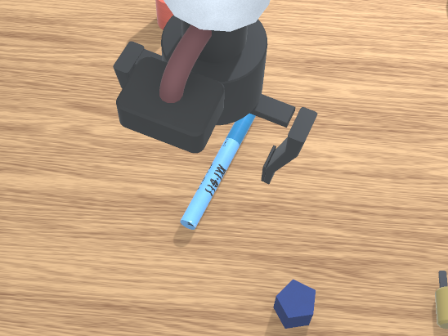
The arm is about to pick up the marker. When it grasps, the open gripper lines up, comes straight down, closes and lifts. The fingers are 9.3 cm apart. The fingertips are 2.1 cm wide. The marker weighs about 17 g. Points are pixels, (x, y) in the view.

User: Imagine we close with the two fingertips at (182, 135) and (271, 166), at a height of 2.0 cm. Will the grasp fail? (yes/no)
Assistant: yes
